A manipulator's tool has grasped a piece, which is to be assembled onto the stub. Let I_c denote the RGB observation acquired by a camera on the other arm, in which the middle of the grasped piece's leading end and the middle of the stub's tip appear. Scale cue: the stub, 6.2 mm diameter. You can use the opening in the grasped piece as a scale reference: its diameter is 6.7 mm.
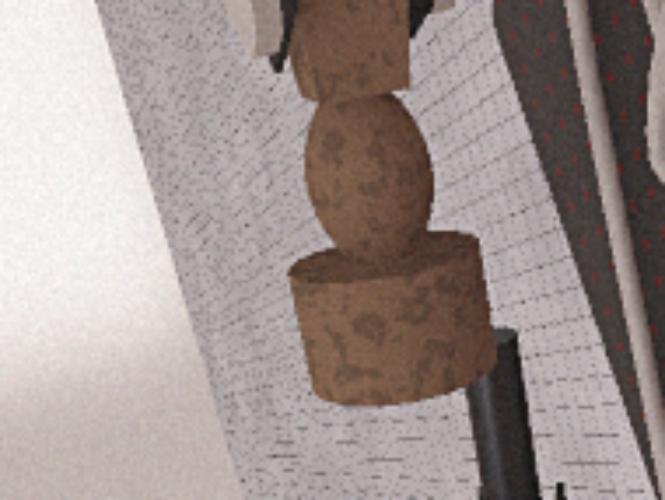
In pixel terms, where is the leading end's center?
x=405, y=373
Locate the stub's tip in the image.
x=486, y=336
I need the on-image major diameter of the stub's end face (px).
61
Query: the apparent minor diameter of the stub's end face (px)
18
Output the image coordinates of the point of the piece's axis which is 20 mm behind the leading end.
x=367, y=164
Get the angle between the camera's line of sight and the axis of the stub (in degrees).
72.8
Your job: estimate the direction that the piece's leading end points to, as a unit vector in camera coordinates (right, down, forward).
[0.13, 0.93, 0.34]
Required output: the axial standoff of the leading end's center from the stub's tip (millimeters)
0.2
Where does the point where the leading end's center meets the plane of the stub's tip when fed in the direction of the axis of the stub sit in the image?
x=406, y=374
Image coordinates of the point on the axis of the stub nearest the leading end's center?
x=486, y=335
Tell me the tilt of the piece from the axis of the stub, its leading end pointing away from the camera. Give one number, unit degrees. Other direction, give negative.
0.0
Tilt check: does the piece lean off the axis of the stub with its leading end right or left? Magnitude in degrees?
0.0 degrees
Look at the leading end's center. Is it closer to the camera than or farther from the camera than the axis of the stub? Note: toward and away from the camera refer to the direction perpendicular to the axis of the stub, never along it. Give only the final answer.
closer
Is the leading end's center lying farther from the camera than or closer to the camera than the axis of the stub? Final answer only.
closer
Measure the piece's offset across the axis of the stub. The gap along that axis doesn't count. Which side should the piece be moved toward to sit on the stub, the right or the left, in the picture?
right
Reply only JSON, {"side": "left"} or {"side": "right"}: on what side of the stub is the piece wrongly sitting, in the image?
{"side": "left"}
